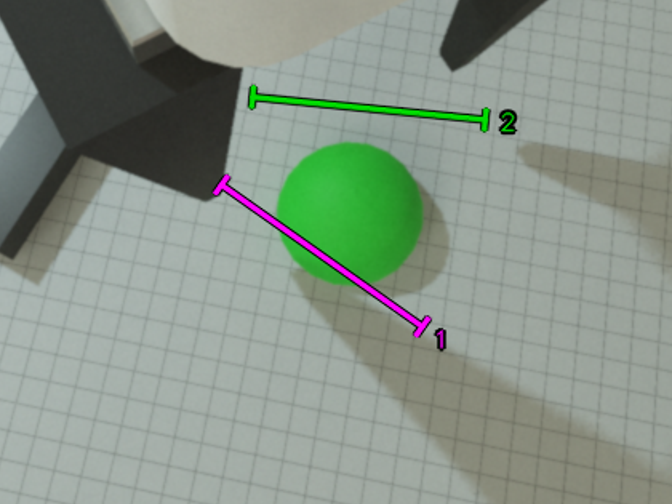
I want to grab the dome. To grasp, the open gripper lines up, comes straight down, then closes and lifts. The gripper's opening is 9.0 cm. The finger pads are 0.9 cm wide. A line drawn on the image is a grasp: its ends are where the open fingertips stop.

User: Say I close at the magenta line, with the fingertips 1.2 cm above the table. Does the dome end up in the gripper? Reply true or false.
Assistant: false
